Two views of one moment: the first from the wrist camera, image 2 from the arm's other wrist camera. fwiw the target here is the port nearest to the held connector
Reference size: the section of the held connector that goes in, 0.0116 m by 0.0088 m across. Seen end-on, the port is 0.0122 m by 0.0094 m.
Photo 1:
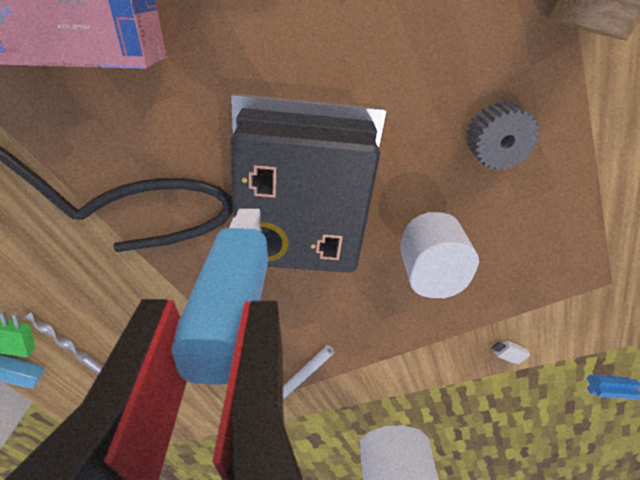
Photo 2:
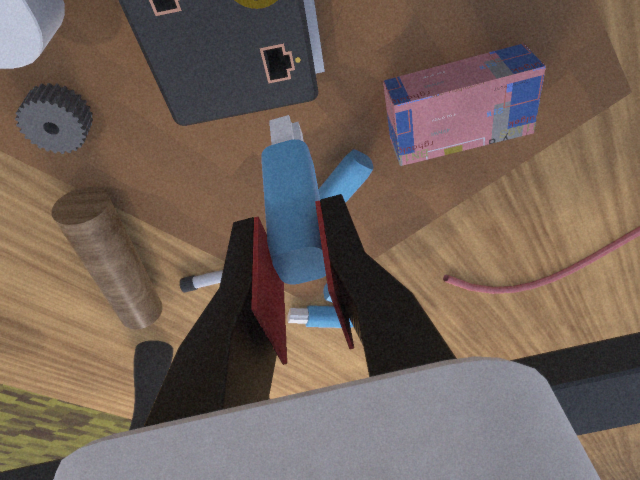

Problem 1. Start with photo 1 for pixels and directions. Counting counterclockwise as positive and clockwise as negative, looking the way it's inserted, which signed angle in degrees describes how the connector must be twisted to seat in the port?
-5°
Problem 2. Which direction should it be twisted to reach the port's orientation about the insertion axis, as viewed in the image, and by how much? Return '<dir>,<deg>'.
clockwise,5
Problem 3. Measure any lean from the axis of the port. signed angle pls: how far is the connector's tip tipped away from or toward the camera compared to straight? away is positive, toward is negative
+2°
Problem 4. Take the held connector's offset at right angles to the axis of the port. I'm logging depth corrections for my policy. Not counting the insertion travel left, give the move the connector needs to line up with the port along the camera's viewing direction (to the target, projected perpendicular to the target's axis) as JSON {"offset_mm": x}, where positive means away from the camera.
{"offset_mm": 4.0}
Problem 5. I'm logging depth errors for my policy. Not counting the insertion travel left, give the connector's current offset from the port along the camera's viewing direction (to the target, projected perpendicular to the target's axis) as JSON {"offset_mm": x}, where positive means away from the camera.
{"offset_mm": -4.0}
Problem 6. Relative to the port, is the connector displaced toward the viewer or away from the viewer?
Toward the viewer
